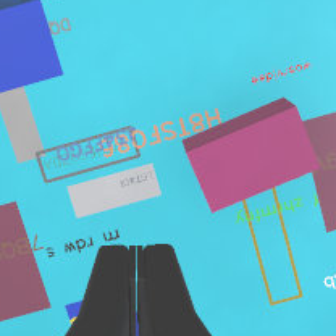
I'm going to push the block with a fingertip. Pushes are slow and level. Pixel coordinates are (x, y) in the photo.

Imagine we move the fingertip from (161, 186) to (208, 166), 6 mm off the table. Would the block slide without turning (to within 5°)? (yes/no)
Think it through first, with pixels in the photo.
In the photo, it goes mostly right.
The center of mass is at (248, 153).
The push's line passes through the center of mass.
Pushing right, through the center of mass, slides it with almost no turn.
Answer: yes
